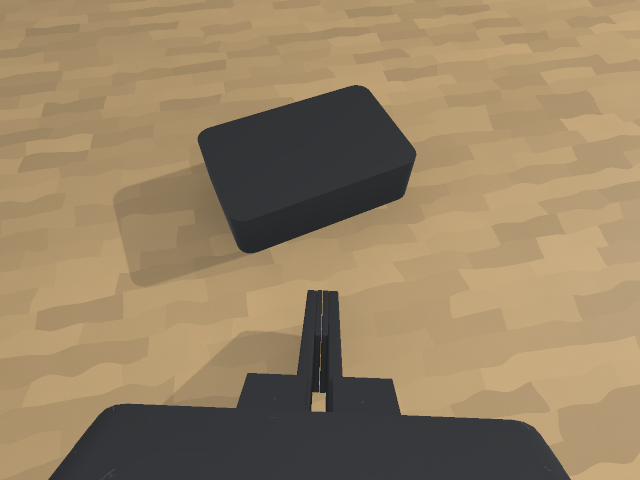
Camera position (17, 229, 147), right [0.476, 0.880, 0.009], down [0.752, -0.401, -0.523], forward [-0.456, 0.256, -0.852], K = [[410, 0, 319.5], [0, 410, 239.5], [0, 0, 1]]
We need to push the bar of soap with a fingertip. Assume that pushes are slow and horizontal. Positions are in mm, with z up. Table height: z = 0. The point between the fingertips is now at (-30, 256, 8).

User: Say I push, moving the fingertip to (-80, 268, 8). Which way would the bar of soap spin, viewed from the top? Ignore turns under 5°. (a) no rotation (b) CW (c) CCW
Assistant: b

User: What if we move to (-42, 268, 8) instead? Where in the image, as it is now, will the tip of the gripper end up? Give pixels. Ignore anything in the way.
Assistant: (332, 275)

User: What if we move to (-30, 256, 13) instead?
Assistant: (322, 308)

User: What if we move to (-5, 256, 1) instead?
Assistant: (356, 382)

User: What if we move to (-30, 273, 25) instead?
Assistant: (366, 272)

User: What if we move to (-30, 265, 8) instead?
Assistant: (342, 304)
